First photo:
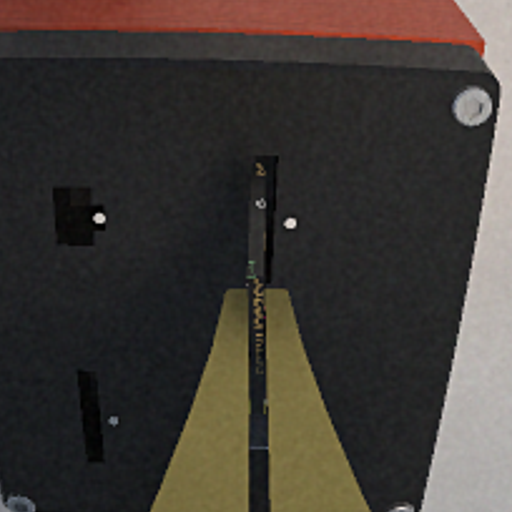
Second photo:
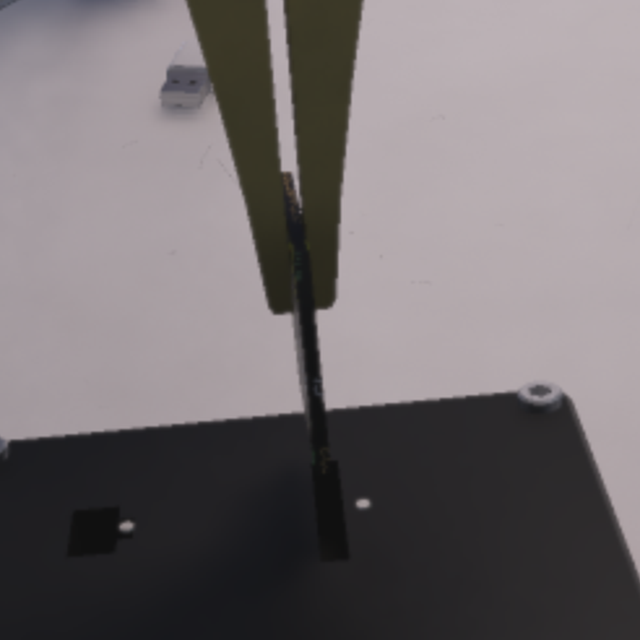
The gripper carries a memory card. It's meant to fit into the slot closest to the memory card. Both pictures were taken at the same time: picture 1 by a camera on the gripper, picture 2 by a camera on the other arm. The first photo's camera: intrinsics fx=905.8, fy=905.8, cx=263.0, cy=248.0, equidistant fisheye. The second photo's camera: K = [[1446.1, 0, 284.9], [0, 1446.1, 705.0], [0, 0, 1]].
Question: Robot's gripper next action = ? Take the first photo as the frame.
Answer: Twist the memory card 3° clockwise, as seen from its rear end. Shift the memory card 0.8 mm right and 4.9 mm away from the camera. Then push it straight in.
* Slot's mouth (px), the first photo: x=263, y=221
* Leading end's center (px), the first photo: x=259, y=227
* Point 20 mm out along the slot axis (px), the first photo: x=265, y=283
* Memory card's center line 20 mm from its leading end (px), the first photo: x=257, y=298
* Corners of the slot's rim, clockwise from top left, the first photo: x=254, y=155, x=278, y=156, x=271, y=283, x=249, y=282
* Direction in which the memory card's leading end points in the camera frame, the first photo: [0.01, -0.54, 0.84]
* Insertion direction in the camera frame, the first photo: [-0.01, -0.52, 0.86]
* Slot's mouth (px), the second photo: x=329, y=508
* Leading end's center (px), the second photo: x=314, y=427
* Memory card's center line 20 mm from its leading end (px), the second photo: x=301, y=296
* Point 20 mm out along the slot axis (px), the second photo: x=319, y=383
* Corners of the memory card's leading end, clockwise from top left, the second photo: x=299, y=385, x=313, y=383, x=331, y=473, x=316, y=475
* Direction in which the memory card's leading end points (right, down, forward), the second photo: [0.11, 0.73, 0.67]
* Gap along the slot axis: 10.6 mm
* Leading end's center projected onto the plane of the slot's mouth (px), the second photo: x=320, y=491
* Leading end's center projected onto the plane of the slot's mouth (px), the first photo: x=258, y=197
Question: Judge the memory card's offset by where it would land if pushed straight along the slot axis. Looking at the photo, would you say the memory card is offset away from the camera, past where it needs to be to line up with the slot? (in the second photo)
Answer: Yes
